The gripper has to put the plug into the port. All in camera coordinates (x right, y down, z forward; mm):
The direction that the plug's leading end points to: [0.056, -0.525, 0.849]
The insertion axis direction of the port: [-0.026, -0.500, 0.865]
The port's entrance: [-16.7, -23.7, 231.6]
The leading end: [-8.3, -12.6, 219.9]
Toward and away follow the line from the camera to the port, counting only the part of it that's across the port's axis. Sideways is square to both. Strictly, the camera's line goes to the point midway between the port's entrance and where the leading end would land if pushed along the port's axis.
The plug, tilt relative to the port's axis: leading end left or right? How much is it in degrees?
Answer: right, 4.6°
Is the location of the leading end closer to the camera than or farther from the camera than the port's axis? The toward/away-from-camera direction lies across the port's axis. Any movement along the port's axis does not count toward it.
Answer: farther
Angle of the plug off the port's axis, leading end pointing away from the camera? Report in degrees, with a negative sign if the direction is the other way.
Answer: -2.0
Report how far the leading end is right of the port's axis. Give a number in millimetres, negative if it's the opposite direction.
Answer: 8.2
